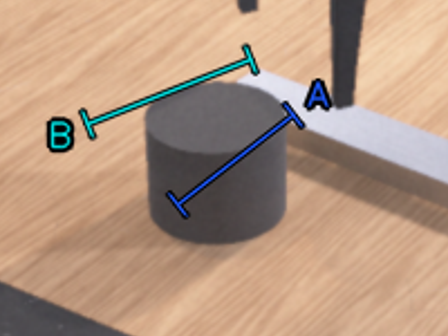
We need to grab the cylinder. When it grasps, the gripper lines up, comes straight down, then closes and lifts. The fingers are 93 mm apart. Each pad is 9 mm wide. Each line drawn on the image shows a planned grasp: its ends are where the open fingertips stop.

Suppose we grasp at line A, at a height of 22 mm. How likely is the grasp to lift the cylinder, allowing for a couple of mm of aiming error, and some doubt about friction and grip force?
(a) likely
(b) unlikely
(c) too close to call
a
